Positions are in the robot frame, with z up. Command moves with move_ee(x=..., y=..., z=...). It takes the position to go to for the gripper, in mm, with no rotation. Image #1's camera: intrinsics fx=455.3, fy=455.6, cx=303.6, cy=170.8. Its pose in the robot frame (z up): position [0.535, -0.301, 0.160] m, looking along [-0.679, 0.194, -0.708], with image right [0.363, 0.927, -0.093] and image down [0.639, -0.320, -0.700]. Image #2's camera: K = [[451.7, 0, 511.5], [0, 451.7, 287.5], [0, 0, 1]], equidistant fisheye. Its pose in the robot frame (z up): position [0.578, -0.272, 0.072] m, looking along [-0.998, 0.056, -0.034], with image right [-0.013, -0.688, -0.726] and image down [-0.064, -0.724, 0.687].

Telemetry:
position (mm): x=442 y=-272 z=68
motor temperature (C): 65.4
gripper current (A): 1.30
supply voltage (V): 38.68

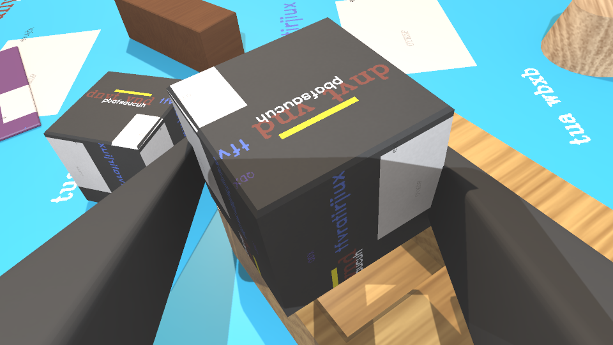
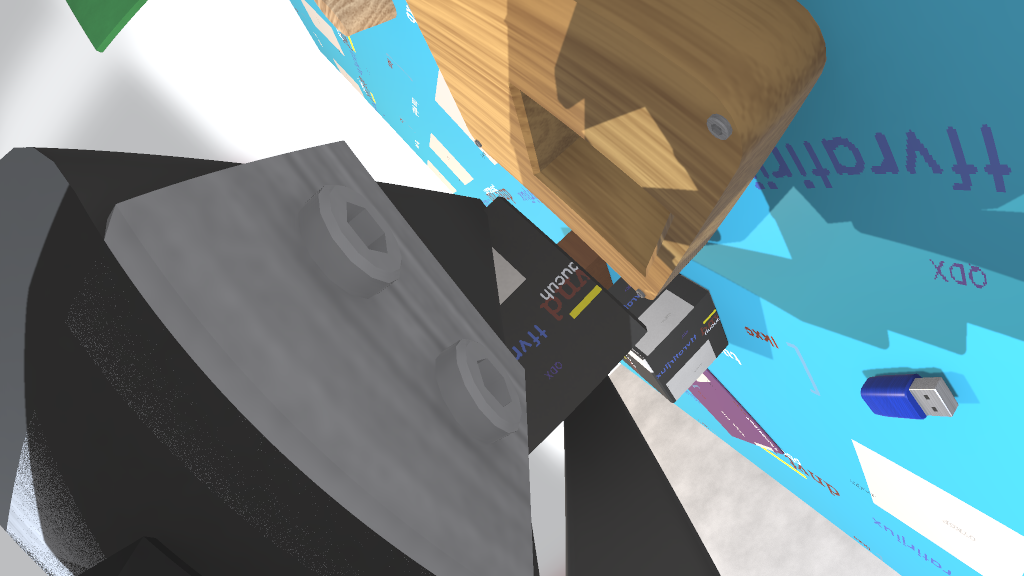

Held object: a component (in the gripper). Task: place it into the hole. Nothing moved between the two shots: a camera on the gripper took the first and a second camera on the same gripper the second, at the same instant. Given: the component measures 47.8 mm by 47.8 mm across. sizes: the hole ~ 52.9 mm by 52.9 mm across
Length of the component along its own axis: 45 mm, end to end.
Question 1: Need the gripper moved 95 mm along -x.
move_ee(x=347, y=-272, z=68)
